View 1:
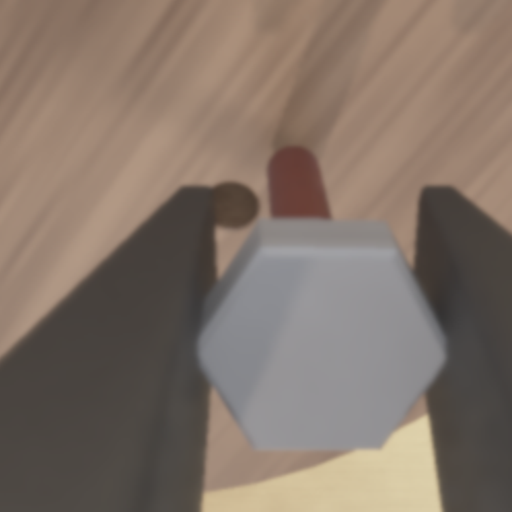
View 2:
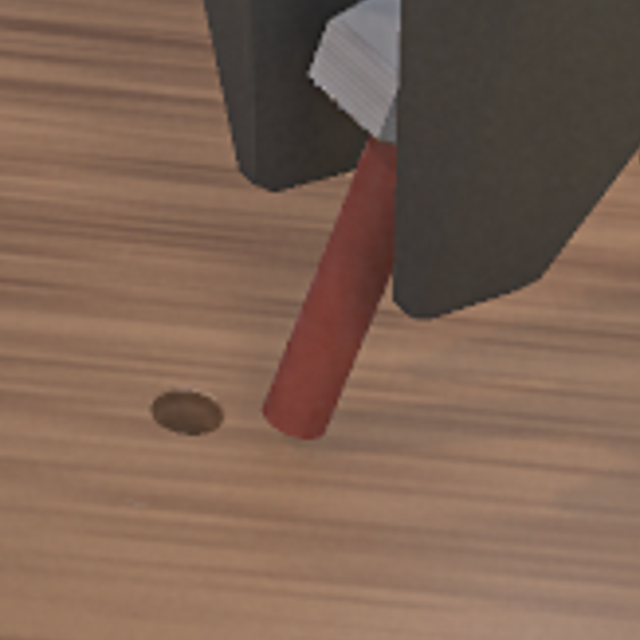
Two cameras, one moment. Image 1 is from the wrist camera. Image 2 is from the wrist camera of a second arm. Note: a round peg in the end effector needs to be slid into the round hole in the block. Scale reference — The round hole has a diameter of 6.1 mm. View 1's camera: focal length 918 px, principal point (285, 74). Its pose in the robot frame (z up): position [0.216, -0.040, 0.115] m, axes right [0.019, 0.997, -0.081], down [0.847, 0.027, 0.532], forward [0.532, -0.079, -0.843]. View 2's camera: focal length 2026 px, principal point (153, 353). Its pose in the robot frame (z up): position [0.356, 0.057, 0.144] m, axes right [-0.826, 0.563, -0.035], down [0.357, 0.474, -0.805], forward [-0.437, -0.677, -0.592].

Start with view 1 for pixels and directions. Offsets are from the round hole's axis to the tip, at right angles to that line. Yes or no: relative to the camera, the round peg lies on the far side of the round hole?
No
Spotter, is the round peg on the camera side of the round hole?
Yes
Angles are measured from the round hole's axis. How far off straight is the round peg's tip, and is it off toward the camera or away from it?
11°, away from the camera
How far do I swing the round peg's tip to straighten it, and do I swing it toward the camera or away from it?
11°, toward the camera
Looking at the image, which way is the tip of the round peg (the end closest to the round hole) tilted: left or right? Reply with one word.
left
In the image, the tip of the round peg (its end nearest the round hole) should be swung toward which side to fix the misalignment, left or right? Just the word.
right
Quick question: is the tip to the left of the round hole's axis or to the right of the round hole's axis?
right
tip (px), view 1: (293, 171)
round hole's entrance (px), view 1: (230, 206)
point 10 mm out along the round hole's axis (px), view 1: (225, 263)
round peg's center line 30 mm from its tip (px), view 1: (317, 320)
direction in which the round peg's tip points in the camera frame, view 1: [-0.05, -0.26, 0.96]
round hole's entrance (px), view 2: (187, 410)
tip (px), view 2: (294, 418)
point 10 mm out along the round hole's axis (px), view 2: (202, 313)
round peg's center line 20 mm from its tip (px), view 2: (377, 214)
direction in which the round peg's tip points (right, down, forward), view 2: [-0.28, 0.80, 0.52]
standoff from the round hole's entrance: 2.1 mm
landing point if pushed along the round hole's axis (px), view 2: (290, 437)
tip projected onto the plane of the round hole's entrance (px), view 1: (293, 160)
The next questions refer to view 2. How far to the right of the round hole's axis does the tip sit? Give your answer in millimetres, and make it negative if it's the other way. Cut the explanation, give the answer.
+8.8
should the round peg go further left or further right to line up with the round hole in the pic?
further left
